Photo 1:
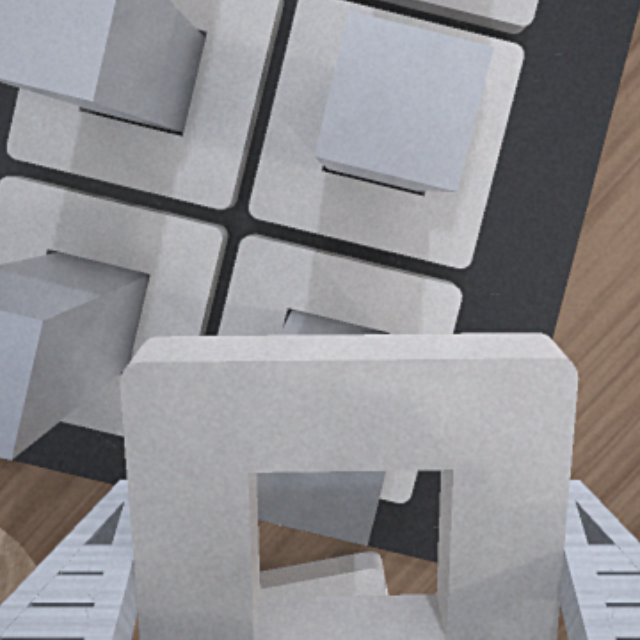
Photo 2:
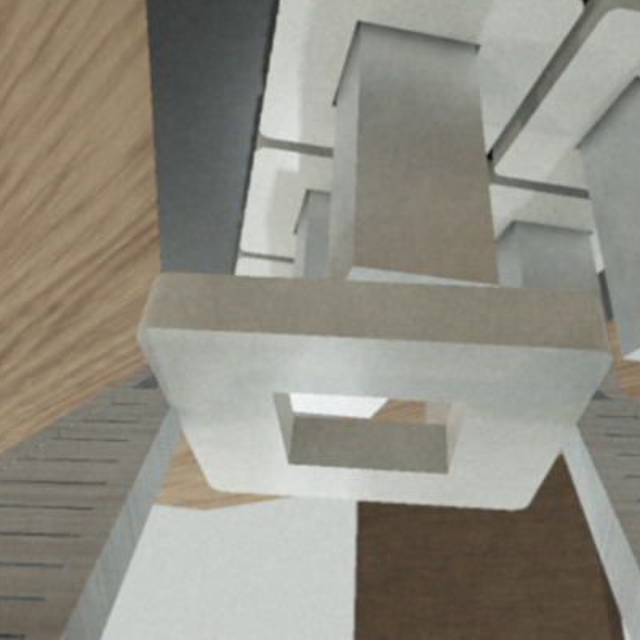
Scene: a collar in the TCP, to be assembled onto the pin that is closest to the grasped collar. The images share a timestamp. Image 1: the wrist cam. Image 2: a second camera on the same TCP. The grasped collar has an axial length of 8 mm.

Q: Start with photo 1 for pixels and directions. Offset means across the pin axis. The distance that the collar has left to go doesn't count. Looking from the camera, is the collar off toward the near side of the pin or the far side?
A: Far side

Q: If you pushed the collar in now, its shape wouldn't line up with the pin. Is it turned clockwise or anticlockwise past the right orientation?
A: It's turned anticlockwise past it.

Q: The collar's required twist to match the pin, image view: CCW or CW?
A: CW

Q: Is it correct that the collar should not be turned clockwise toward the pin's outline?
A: No

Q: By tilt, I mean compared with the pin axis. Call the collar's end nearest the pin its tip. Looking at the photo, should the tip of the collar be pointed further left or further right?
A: It should be pointed further right.

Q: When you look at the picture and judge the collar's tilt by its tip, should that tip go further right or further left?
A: The tip should go further right.

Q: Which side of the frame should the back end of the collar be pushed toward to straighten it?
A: Left

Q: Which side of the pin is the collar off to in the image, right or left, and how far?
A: Right, 5.9 mm

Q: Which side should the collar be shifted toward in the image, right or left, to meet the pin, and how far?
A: Left, 5.9 mm

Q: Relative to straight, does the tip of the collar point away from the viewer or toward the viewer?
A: toward

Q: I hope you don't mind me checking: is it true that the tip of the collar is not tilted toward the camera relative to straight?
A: No
